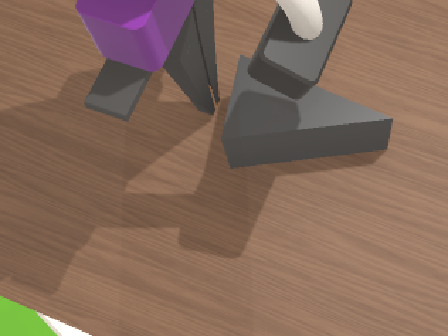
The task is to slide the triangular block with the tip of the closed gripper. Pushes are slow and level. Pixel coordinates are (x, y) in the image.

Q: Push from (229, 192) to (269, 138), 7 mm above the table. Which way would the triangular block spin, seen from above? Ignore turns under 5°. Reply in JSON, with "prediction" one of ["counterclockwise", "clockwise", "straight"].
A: {"prediction": "clockwise"}
